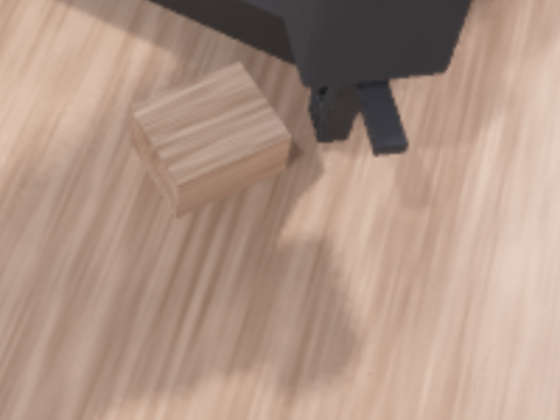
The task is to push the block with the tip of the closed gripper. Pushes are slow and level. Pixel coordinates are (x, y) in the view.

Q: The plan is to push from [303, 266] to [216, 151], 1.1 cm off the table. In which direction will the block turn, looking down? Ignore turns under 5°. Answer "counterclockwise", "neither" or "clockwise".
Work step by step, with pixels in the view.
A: In the view, it goes mostly up.
The center of mass is at [208, 139].
The push's line passes through the center of mass.
Pushing up, through the center of mass, slides it with almost no turn.
Answer: neither
